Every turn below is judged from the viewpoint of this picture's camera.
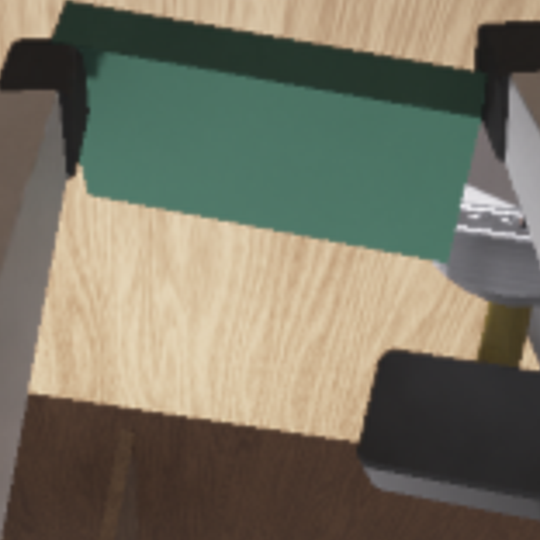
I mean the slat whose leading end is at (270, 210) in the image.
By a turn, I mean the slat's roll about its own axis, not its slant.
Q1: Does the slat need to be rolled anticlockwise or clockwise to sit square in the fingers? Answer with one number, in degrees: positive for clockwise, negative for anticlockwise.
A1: -15

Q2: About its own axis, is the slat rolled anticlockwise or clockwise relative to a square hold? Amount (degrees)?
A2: Clockwise, 15°
